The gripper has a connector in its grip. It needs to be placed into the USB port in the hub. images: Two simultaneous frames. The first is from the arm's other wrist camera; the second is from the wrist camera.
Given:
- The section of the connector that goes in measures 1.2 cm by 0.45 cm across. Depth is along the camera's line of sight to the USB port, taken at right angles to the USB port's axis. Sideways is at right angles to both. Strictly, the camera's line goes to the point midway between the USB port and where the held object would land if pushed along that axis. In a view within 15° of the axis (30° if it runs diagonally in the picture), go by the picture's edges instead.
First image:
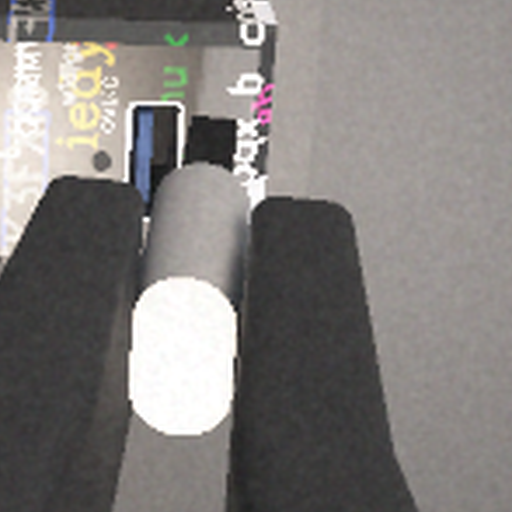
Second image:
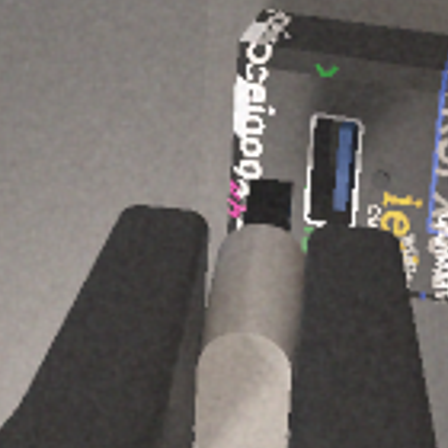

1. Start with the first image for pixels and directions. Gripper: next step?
Swing the connector's rear end 9 deg right, pivoting on its tip. Move the connector 5 mm left and 2 mm away from the camera. Then slide it straight in.

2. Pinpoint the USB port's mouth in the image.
(153,161)

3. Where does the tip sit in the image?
(210,174)

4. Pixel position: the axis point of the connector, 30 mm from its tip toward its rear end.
(182,356)

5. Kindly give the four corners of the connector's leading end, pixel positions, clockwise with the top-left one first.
(191,113), (238,118), (230,234), (183,229)

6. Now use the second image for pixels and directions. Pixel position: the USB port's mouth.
(333,172)

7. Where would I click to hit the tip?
(268,231)

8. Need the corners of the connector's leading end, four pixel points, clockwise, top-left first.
(250,176), (294,180), (286,285), (243,280)

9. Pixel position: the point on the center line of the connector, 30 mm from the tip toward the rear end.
(242,403)

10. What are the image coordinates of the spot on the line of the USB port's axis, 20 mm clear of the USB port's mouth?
(294,259)

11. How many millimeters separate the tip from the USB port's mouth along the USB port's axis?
9 mm

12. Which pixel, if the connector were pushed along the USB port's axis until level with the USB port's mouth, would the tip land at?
(287,192)

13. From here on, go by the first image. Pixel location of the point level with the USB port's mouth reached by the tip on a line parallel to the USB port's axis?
(202,132)
